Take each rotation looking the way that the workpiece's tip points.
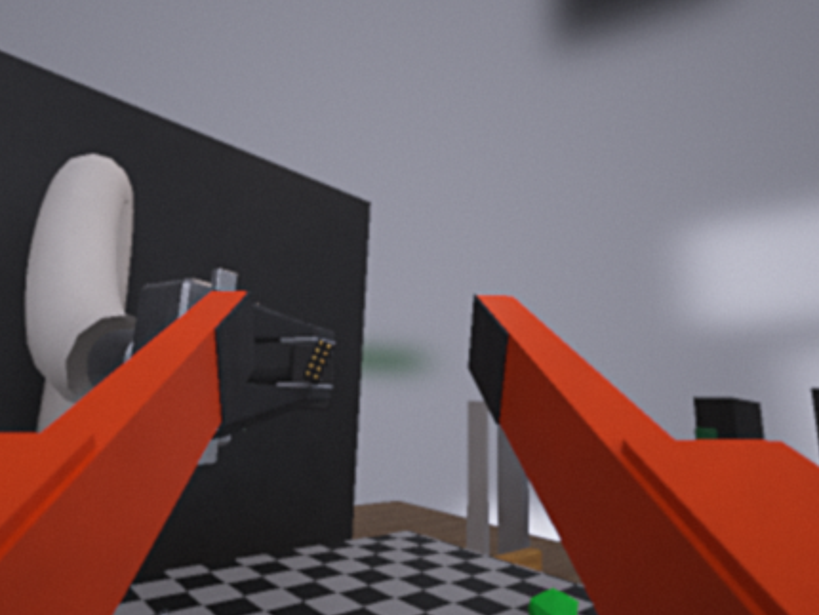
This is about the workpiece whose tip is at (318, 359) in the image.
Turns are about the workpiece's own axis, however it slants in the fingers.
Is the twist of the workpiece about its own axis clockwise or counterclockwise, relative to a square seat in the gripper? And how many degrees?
counterclockwise, 19°
